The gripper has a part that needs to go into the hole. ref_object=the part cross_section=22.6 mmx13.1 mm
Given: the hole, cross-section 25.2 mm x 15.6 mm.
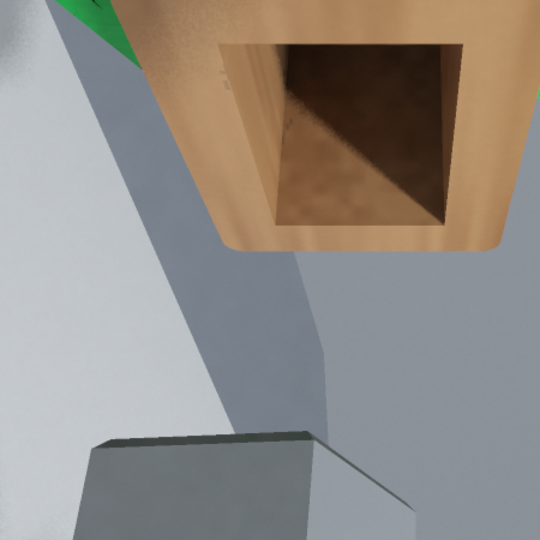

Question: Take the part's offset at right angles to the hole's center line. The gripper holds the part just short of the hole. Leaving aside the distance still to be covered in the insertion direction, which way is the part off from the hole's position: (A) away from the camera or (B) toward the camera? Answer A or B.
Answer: A
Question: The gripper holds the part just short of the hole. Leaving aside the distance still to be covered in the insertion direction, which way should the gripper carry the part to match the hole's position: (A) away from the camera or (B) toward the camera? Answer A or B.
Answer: B
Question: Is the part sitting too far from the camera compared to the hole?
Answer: Yes
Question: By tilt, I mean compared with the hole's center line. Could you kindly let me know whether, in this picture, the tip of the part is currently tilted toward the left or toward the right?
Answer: The tip is tilted toward the right.
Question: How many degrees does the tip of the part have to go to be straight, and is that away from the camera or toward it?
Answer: 2°, toward the camera
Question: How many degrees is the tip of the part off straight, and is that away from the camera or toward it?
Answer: 2°, away from the camera
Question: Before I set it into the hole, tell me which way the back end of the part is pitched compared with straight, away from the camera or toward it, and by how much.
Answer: Toward the camera by 2°
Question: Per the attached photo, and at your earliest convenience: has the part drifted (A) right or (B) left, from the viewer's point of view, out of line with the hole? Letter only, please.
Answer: B
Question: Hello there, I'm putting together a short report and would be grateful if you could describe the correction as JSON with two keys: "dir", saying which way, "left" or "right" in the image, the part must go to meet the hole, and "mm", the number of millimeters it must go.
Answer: {"dir": "right", "mm": 4}
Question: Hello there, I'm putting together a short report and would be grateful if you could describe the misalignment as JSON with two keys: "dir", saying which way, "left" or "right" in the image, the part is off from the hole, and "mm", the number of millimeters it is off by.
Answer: {"dir": "left", "mm": 4}
